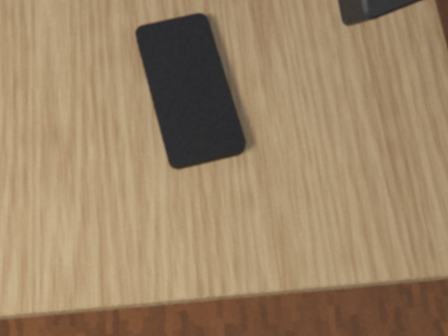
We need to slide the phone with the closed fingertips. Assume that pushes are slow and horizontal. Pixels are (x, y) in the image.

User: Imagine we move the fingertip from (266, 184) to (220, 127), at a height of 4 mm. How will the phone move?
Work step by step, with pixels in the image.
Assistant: In the image, it goes mostly up.
The center of mass is at (188, 88).
The push's line passes through the center of mass.
Pushing up, through the center of mass, slides it with almost no turn.
Answer: It slides along with almost no turn.
